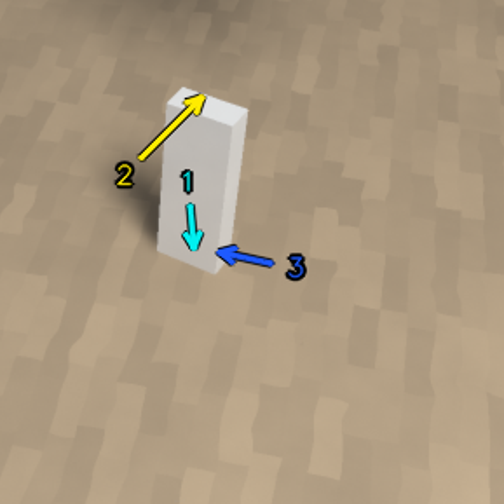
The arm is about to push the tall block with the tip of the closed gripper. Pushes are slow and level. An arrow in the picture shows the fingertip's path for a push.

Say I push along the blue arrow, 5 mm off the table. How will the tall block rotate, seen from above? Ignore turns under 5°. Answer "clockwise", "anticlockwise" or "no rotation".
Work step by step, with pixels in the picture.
The push goes from (270, 263) to (220, 252).
In the picture, it goes mostly left.
The center of mass is at (199, 184). Projected to the push's height, it's at (193, 245).
The push's line passes through the center of mass.
Pushing left, through the center of mass, slides it with almost no turn.
Answer: no rotation
